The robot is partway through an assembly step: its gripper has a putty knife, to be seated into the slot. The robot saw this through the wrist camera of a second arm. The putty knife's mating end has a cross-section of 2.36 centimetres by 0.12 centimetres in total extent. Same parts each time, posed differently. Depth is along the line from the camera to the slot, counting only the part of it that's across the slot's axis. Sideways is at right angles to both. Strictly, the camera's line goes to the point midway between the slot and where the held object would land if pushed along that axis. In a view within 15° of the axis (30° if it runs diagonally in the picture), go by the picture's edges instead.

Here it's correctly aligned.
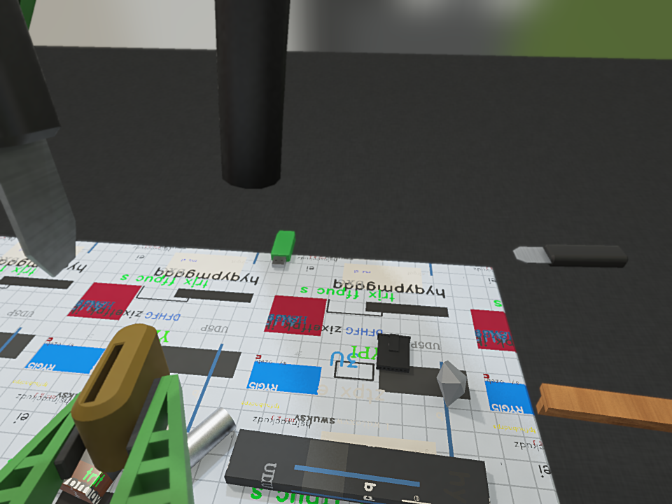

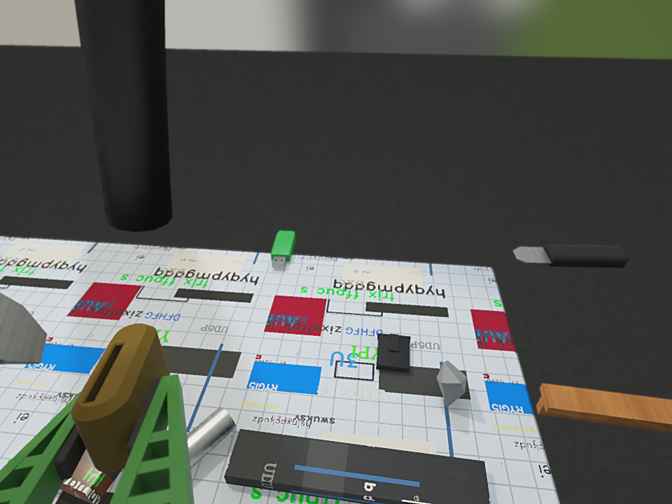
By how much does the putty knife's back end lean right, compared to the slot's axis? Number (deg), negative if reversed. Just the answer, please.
-31

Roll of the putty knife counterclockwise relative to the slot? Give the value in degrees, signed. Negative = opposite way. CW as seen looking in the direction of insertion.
14
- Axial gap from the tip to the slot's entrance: 11.8 mm

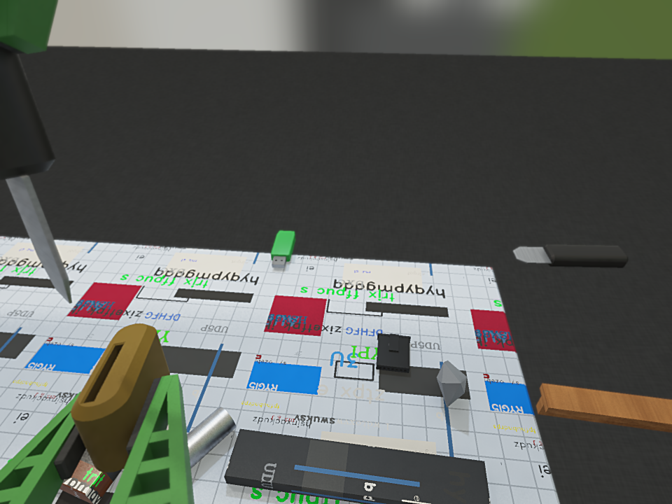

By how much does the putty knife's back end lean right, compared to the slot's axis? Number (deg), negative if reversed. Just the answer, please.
0

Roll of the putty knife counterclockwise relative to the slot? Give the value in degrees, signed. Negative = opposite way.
36
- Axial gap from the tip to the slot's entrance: 25.9 mm

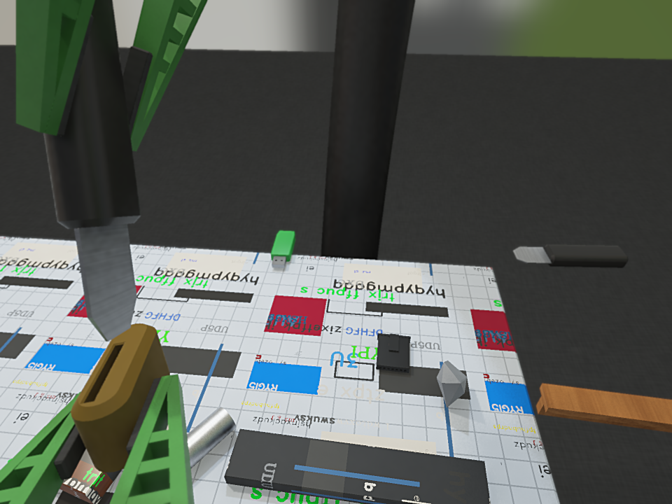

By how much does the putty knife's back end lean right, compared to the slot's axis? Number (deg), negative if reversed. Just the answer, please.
10

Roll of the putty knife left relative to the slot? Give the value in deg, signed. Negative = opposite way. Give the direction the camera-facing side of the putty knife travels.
8

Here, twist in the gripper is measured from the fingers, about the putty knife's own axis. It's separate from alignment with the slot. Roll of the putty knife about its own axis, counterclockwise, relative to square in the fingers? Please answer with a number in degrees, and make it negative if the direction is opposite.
6
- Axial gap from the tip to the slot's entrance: 8.5 mm

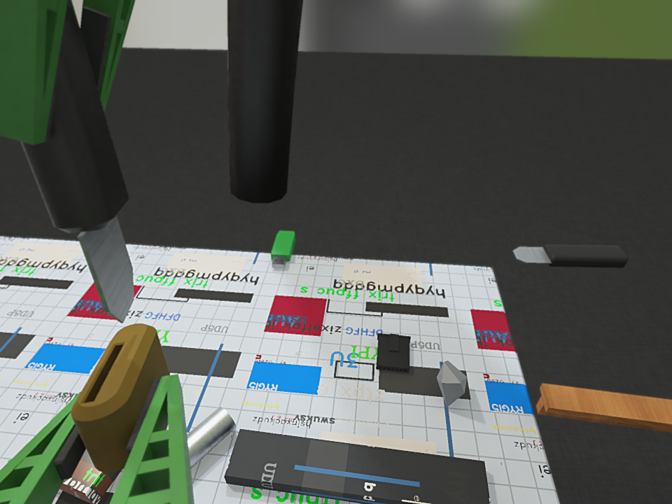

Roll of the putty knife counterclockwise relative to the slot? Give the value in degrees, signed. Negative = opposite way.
0

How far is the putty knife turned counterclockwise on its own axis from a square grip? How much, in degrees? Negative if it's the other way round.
0
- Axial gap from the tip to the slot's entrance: 10.2 mm

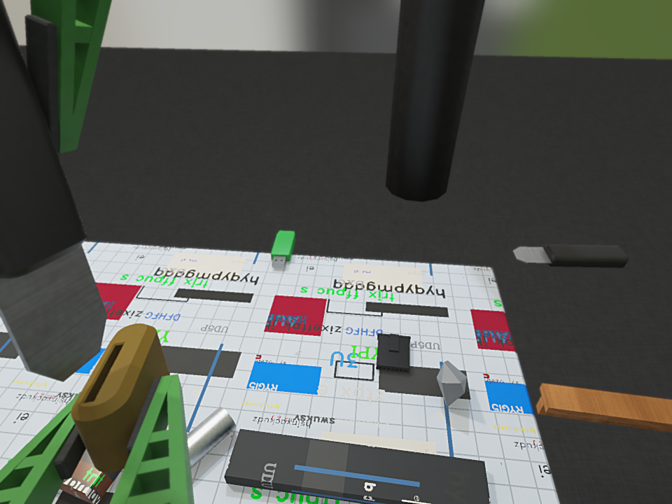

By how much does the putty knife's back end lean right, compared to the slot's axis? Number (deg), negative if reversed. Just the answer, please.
0

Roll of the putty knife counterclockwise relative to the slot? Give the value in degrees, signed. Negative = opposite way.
-24
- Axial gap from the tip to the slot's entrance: 6.1 mm

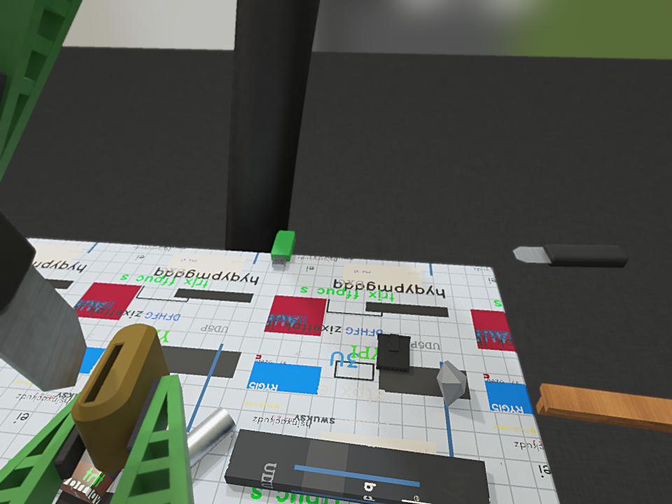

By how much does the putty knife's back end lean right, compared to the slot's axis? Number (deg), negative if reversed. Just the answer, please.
-15

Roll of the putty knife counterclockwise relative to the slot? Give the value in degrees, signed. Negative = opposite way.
-1
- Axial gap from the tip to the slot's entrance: 5.2 mm

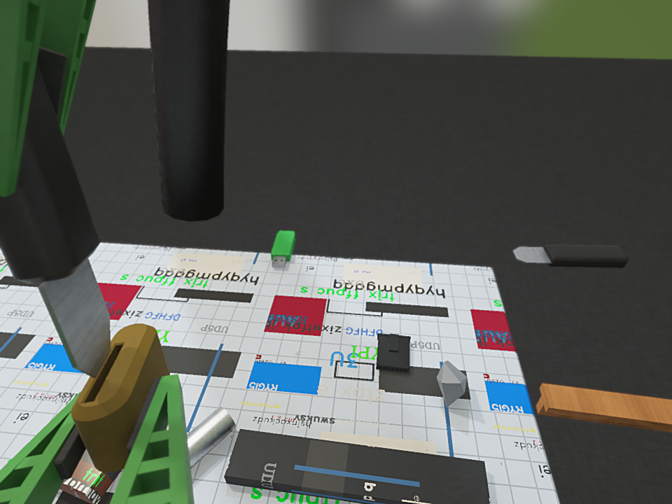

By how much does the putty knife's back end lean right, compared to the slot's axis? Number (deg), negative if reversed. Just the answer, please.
0

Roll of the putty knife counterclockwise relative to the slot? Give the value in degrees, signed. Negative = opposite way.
0

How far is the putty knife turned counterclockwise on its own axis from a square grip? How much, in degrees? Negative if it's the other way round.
-10
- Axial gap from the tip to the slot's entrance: 1.8 mm
